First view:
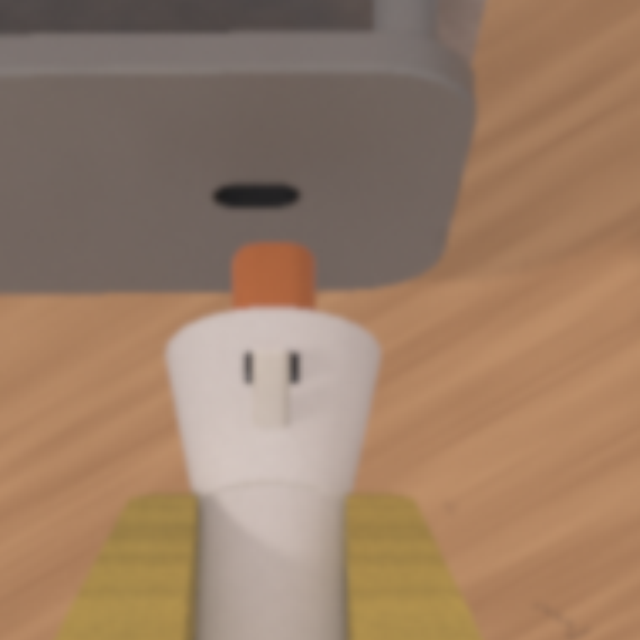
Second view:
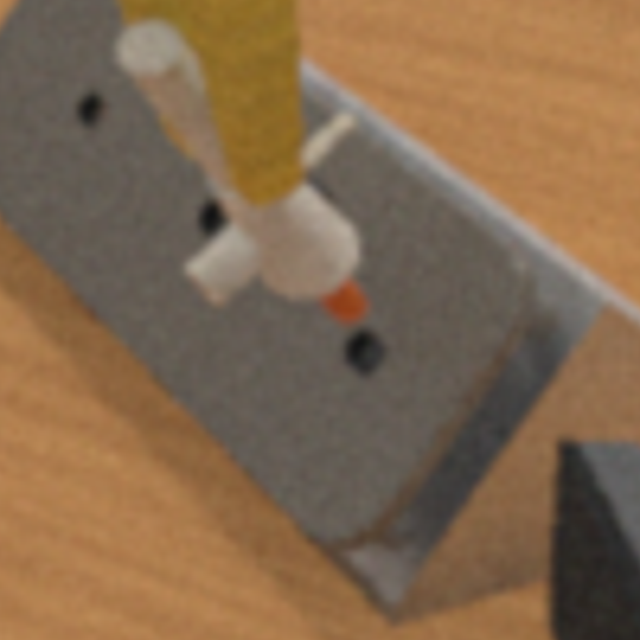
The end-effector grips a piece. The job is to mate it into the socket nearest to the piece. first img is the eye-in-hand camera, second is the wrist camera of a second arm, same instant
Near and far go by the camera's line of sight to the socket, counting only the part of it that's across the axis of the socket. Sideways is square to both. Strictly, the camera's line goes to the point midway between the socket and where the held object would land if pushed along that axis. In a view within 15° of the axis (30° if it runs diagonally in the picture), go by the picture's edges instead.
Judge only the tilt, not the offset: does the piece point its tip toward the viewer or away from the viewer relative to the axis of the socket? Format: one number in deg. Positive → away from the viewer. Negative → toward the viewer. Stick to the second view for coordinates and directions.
+2
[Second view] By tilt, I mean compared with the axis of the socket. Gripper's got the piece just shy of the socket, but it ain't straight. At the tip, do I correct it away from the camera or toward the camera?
Toward
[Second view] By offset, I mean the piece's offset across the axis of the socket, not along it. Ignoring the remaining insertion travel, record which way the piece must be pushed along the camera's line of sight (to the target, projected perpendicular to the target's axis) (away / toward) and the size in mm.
Away, 2.0 mm
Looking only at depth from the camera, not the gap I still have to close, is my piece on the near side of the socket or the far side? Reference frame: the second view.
It's on the near side.
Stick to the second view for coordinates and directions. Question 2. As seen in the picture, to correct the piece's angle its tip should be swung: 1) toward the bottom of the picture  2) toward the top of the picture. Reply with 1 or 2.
2
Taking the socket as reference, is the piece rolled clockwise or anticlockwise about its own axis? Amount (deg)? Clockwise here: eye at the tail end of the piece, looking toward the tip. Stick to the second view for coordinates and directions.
anticlockwise, 1 degree
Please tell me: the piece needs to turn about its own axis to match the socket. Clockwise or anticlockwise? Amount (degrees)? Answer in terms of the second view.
clockwise, 1 degree
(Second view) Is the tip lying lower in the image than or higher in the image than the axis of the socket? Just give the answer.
higher
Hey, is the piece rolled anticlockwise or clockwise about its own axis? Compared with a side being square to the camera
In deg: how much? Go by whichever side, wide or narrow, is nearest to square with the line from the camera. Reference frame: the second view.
Hard to tell from this view: probably between 19 degrees clockwise and 20 degrees anticlockwise. I'd look again from closer, or from another side.
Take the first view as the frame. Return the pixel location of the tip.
[274, 259]
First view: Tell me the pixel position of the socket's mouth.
[256, 196]
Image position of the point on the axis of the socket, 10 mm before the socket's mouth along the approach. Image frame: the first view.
[258, 307]
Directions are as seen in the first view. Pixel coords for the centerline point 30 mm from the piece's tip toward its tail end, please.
[271, 573]
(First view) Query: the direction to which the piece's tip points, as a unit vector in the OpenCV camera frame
[0.00, -0.83, 0.55]
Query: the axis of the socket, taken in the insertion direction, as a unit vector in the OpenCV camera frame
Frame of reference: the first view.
[-0.02, -0.97, 0.26]
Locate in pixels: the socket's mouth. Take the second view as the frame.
[364, 352]
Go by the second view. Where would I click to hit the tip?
[346, 306]
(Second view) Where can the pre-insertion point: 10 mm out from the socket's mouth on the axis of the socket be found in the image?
[307, 322]
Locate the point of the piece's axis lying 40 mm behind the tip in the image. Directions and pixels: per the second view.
[169, 75]
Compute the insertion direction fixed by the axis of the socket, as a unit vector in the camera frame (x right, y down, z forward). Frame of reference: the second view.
[0.71, 0.29, 0.65]
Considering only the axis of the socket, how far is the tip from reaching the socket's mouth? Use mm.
7.6 mm
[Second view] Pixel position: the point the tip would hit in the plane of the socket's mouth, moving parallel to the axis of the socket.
[389, 328]
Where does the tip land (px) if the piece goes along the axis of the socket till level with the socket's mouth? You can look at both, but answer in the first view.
[272, 174]
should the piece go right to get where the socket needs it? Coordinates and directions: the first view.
no
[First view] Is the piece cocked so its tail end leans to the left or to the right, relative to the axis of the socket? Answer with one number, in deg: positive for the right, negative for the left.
-1
